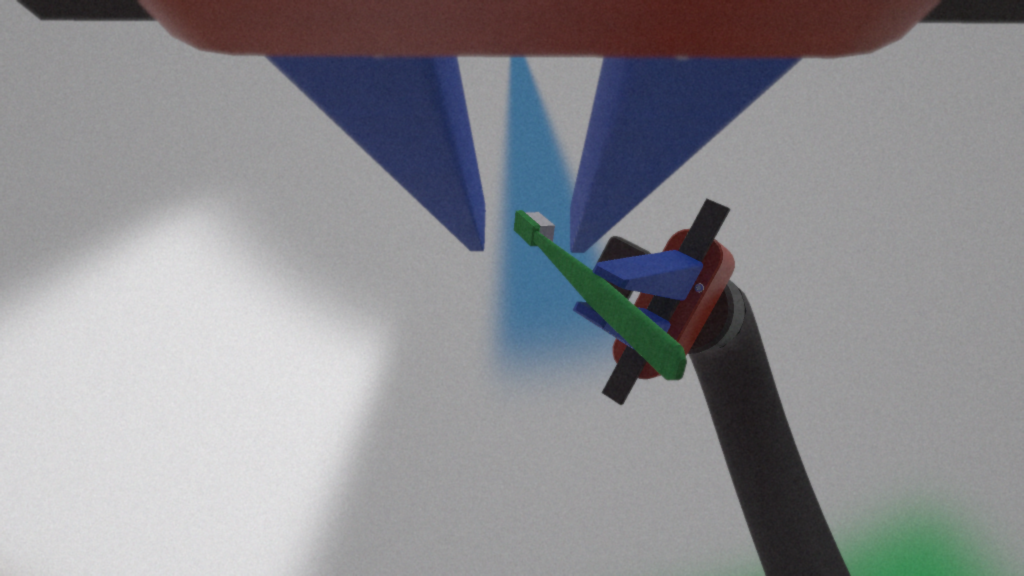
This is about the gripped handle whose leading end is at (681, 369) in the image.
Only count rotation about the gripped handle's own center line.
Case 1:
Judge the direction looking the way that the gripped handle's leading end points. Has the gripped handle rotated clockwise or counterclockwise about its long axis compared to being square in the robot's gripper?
clockwise
